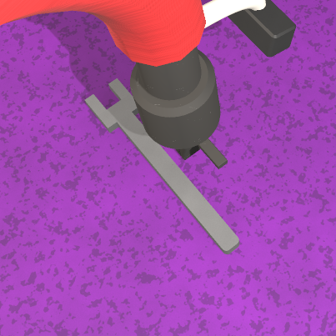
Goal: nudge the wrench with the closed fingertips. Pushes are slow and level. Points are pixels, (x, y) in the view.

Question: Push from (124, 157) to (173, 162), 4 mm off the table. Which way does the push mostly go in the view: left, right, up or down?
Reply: right

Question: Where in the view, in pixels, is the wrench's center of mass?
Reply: (158, 158)

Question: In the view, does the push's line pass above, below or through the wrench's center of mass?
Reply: Through it

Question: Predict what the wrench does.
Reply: It slides along with almost no turn.
